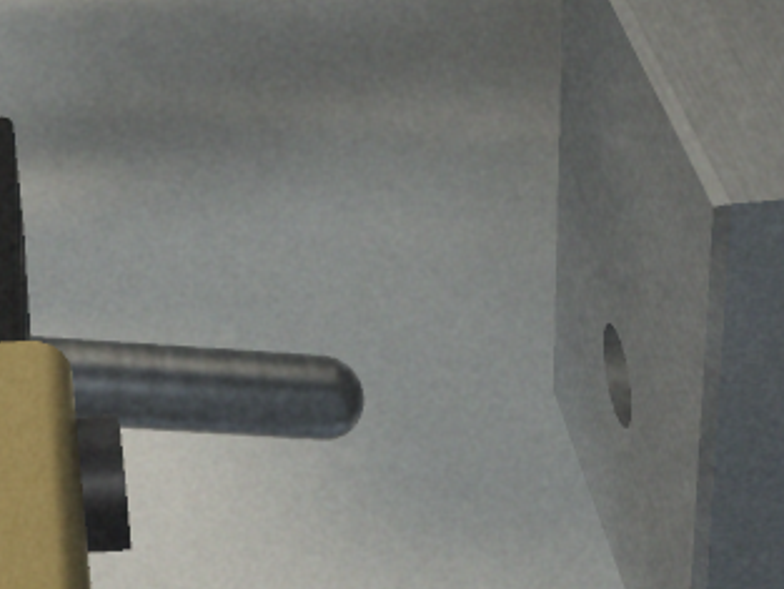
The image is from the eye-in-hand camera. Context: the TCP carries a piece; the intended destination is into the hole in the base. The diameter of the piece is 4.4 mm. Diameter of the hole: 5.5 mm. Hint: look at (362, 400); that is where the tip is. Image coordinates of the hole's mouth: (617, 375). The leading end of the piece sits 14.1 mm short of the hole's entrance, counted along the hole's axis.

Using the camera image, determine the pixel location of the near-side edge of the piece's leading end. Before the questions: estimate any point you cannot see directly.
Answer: (367, 400)
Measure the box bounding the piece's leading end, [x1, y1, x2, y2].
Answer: [357, 380, 367, 420]
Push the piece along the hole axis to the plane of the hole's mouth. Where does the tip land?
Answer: (622, 379)
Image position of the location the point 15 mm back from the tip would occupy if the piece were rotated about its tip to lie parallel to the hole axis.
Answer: (86, 422)
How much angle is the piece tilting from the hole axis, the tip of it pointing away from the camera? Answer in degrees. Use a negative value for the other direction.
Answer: 8.8
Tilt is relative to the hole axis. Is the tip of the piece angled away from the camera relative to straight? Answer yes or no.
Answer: yes
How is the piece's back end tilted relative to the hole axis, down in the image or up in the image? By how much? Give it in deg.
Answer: up, 7.6°
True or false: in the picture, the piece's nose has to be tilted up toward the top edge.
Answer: True
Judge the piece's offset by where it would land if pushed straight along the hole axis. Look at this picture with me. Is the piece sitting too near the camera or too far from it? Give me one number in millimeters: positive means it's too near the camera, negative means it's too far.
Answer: +1.1 mm
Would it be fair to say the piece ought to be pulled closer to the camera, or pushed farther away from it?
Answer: pushed
